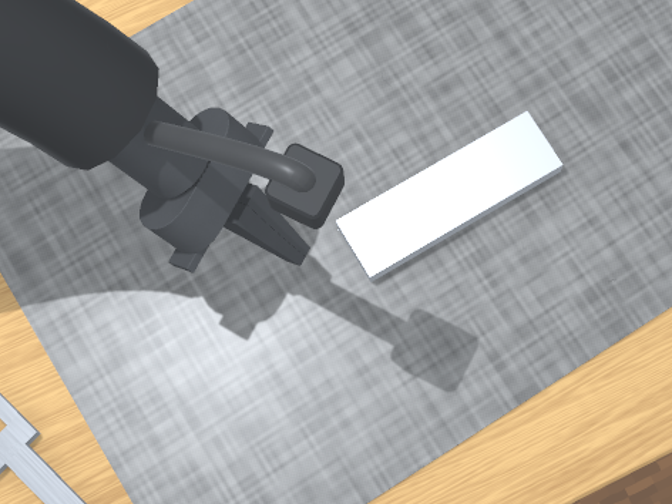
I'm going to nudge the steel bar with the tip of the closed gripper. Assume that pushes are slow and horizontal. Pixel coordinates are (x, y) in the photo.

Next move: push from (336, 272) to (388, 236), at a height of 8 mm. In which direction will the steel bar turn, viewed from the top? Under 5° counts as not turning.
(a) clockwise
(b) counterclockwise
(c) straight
c
